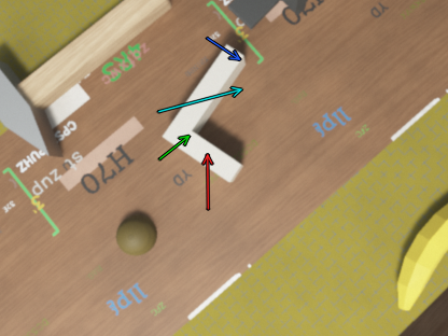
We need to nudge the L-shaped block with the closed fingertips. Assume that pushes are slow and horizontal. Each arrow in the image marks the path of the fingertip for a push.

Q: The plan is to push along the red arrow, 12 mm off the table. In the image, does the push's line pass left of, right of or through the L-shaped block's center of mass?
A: Through it

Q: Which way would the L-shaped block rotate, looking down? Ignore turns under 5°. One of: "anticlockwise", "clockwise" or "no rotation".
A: no rotation
